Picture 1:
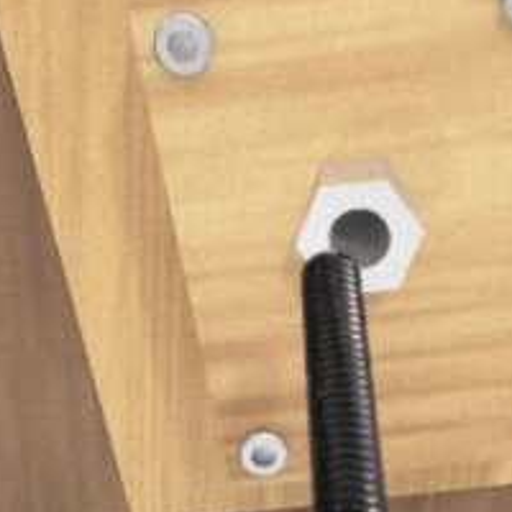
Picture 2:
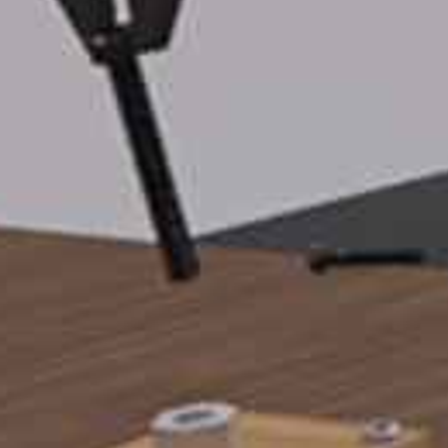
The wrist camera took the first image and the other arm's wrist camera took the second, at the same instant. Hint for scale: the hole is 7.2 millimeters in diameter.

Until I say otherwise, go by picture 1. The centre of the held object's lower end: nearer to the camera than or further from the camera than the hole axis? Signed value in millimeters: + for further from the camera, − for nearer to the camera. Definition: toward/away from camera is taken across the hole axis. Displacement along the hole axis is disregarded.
-4.4
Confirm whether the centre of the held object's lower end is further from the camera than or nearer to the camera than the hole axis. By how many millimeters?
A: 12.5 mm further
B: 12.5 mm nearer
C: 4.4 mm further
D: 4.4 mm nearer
D
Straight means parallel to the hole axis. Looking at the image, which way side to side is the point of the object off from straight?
Left
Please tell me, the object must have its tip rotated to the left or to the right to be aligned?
To the right.
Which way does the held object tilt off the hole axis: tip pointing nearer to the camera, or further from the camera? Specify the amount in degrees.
12° nearer
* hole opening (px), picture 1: (359, 239)
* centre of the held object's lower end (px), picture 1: (330, 274)
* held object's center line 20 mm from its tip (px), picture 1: (341, 407)
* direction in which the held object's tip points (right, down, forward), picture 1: [-0.06, -0.73, 0.68]
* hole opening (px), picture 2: (193, 416)
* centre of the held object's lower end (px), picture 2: (184, 277)
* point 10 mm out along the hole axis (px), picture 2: (185, 357)
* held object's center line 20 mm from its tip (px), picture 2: (152, 165)
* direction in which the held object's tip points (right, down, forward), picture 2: [0.24, 0.90, 0.37]
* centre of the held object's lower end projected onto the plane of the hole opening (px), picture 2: (203, 407)
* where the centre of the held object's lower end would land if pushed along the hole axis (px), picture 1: (333, 200)
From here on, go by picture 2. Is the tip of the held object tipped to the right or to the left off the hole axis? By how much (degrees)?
8° right
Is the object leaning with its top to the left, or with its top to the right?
Top to the left
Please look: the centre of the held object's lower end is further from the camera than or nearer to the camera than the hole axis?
further
